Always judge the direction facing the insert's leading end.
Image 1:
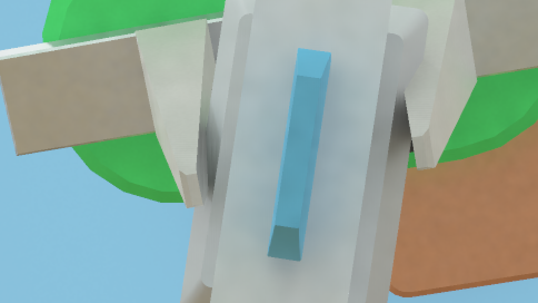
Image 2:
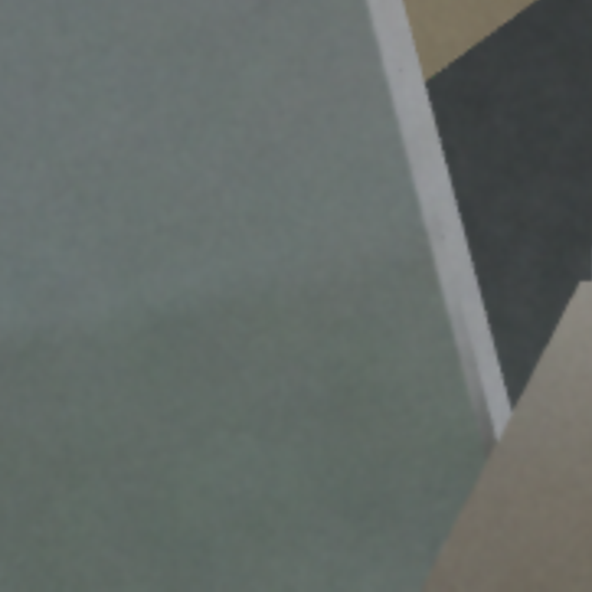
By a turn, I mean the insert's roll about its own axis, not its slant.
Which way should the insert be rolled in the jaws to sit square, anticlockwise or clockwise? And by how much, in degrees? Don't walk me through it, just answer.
anticlockwise, 18°
